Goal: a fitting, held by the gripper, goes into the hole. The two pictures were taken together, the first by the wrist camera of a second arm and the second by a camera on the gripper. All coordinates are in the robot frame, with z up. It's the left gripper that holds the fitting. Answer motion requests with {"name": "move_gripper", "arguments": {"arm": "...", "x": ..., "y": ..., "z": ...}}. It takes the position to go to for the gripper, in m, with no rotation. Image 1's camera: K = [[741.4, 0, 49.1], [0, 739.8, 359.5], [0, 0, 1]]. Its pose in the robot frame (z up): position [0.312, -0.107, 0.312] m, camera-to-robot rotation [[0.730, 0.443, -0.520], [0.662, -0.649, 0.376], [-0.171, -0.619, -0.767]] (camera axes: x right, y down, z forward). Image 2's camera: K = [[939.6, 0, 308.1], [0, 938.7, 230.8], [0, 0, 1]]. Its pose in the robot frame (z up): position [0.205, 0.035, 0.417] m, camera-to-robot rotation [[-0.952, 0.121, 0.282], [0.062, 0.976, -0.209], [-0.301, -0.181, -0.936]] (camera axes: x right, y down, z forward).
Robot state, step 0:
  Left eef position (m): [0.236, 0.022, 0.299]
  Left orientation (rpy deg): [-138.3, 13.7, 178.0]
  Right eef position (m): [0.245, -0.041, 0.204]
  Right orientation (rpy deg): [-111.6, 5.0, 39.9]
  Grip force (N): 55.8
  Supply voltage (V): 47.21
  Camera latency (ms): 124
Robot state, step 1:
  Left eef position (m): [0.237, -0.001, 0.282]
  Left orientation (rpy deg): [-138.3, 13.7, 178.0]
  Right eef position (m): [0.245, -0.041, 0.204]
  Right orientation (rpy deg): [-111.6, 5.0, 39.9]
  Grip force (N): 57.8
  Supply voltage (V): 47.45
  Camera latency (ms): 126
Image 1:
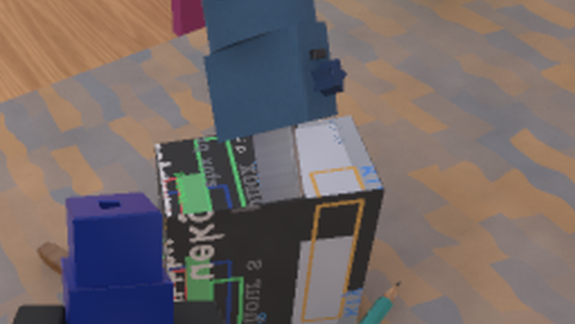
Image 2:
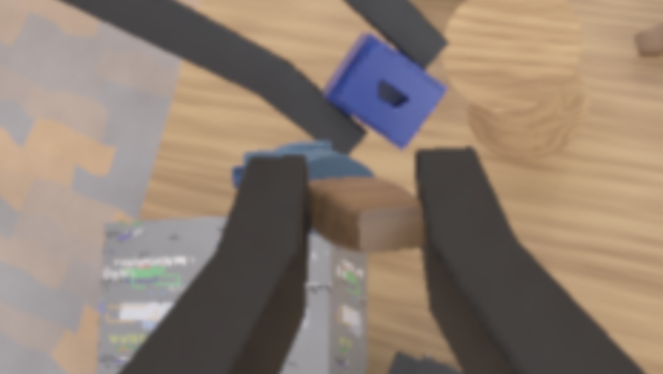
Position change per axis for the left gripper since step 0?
[0.001, -0.023, -0.017]

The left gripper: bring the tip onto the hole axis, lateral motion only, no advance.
{"name": "move_gripper", "arguments": {"arm": "left", "x": 0.211, "y": -0.013, "z": 0.280}}
